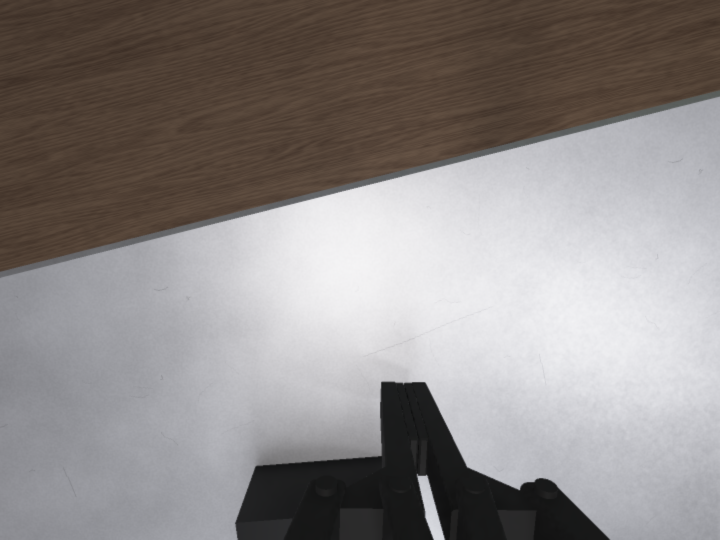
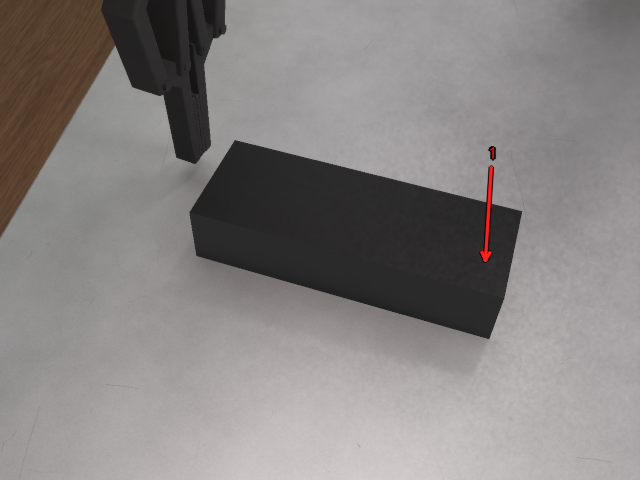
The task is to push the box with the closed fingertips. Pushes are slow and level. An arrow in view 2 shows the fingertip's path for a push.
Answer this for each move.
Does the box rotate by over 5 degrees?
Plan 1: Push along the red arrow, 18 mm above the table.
Yes.
